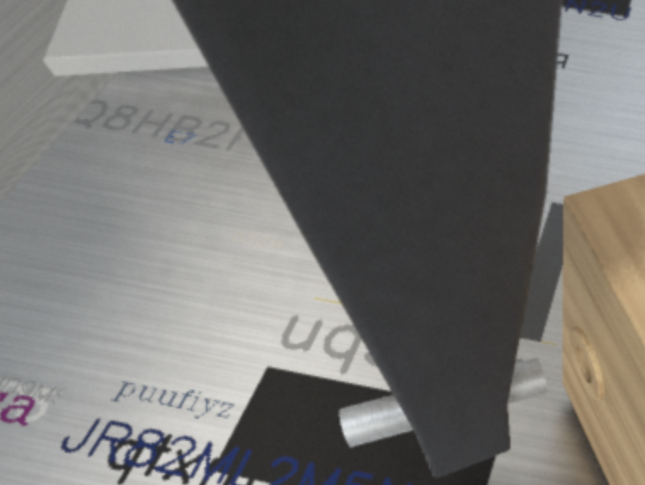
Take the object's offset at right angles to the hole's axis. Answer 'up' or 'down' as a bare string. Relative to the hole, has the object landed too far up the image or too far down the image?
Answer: up
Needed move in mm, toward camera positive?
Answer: -2.7 mm
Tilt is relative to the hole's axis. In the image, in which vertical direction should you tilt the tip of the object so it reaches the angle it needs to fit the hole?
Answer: Up
